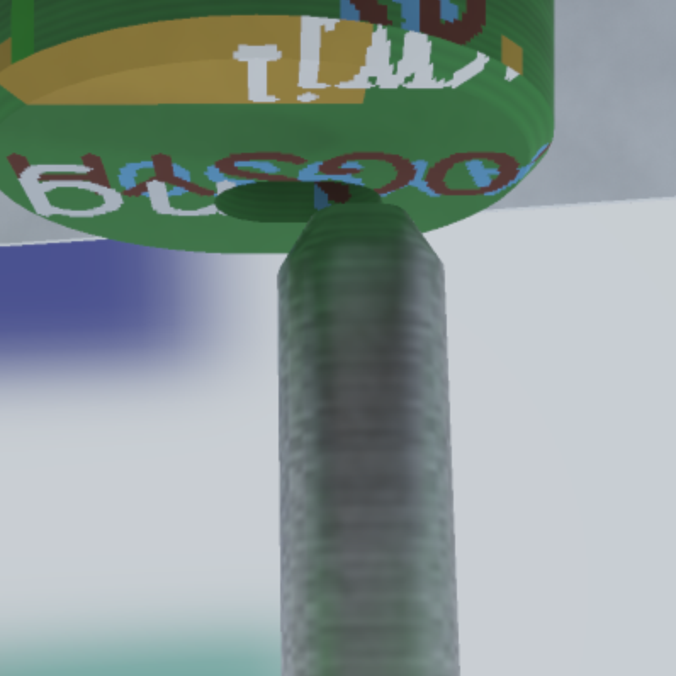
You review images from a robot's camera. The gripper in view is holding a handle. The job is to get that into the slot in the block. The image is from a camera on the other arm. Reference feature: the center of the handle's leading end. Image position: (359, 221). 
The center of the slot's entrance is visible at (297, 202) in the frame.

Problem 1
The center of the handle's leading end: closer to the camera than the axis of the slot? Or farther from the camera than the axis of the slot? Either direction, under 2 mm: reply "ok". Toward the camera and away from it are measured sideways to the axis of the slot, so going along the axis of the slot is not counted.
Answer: closer

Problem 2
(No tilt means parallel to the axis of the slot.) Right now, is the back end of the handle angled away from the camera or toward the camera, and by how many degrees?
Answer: Toward the camera, 10 degrees

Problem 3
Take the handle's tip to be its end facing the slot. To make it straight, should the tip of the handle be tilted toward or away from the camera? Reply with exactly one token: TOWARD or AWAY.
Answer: TOWARD
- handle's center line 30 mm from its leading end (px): (369, 647)
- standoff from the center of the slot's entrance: 5 mm
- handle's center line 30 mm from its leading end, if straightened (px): (360, 652)
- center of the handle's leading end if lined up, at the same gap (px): (297, 268)
